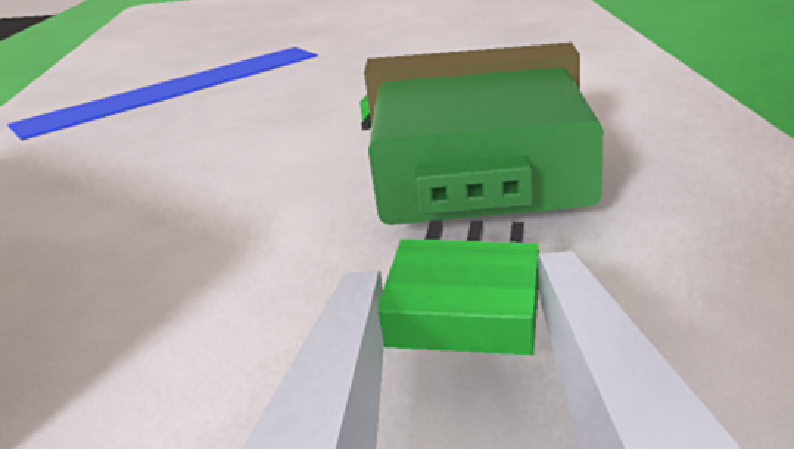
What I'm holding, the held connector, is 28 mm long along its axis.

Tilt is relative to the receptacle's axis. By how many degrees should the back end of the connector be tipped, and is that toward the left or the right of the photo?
12°, toward the right.

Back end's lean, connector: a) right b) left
b

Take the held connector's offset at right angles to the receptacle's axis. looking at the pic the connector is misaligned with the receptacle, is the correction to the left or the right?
to the right

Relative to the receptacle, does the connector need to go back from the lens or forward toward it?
Back from the lens, 3.2 mm.

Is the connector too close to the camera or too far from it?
Too close

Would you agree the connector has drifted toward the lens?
Yes

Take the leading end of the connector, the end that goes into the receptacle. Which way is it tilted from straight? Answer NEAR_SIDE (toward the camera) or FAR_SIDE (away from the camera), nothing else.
NEAR_SIDE

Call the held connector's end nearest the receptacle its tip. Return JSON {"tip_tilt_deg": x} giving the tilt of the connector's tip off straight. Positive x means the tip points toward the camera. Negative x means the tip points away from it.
{"tip_tilt_deg": 7}

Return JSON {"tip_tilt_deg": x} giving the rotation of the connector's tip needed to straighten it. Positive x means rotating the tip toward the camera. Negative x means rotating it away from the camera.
{"tip_tilt_deg": -7}
